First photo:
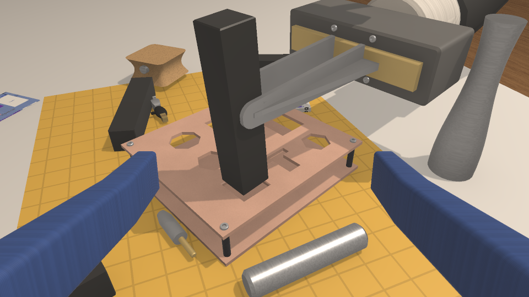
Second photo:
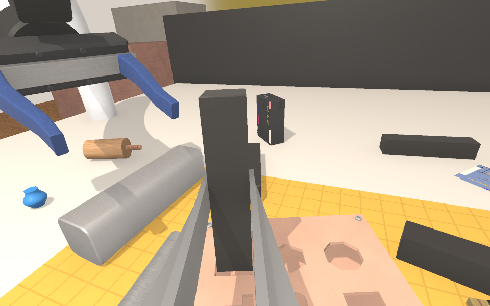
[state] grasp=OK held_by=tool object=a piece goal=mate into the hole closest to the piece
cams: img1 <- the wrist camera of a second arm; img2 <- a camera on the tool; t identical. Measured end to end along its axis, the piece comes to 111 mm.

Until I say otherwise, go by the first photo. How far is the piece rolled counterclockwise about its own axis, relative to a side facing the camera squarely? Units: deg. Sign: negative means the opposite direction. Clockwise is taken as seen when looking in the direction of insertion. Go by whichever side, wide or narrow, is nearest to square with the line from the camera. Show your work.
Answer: Across its tip, its midline runs from (233, 187) to (256, 172)
Square to the camera, that would run from (230, 181) to (260, 177)
So it's rolled about 36° counterclockwise
=> 36
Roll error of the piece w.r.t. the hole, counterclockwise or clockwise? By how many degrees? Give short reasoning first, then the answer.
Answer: Across its tip, its midline runs from (233, 187) to (256, 172)
Matched to the hole, that would run from (233, 187) to (256, 172)
So it's rolled about 0°
=> 0 degrees
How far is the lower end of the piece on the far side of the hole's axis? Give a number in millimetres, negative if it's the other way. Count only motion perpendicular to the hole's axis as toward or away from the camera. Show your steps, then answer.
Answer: The first photo: tip at (245, 179), hole at (245, 184)
The second photo: tip at (235, 258), hole at (233, 259)
Let g be the gap along the axis, d the offset away from the first photo's camera, and s the offset to the right in the first photo
s ≈ 0.0 mm
In the first photo it looks 3.0 mm out along the axis: 0.75 g + 0.66 d = 3.0
In the second photo it looks 0.6 mm out along the axis: 0.65 g - 0.53 d - 0.54 s = 0.6
Solving: g = 2.4 mm, d = 1.8 mm
=> 1.8
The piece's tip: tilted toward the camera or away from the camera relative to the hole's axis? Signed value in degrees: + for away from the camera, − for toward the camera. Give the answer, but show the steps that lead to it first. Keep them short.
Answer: If it were straight, the piece would be seen about 49° from end-on
It's seen about 47° from end-on
Its top leans 49 - 47 = 2° toward the camera, so its tip points away from the camera
=> 2
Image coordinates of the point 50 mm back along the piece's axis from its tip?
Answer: (237, 119)
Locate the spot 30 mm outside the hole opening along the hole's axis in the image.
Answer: (243, 149)
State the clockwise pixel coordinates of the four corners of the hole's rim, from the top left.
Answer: (221, 183), (247, 169), (269, 184), (243, 201)
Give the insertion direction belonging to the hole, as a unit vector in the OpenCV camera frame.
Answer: [0.01, 0.81, 0.59]
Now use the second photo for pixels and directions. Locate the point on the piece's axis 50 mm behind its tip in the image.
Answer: (231, 195)
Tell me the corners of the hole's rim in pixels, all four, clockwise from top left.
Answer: (218, 247), (250, 245), (251, 273), (215, 275)
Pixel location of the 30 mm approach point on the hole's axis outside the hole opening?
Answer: (230, 226)
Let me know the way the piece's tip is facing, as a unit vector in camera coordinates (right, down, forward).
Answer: [0.04, 0.92, 0.38]
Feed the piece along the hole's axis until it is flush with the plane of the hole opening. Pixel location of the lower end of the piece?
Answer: (235, 261)
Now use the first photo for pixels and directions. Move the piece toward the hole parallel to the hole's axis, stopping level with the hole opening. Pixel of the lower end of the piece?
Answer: (245, 182)
